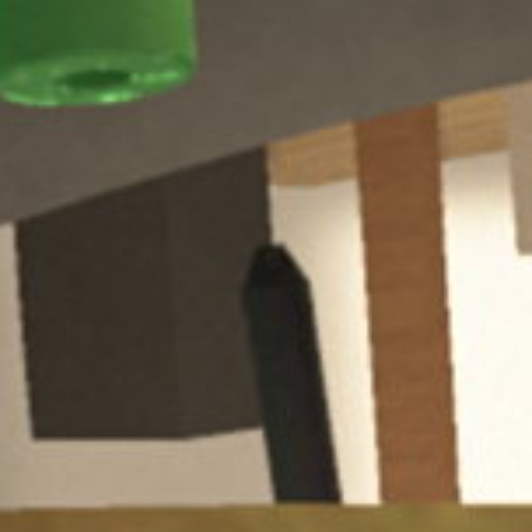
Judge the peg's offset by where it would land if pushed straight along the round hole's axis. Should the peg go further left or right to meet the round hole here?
left
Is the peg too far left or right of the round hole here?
right
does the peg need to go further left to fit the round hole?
yes
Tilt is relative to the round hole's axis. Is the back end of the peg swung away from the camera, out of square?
Yes
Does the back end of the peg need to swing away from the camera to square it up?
No
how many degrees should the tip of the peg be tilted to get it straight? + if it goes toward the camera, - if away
-4.7°
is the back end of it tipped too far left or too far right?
right
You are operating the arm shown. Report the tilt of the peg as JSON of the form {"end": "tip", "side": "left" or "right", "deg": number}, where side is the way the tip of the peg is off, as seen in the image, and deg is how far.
{"end": "tip", "side": "left", "deg": 4.8}
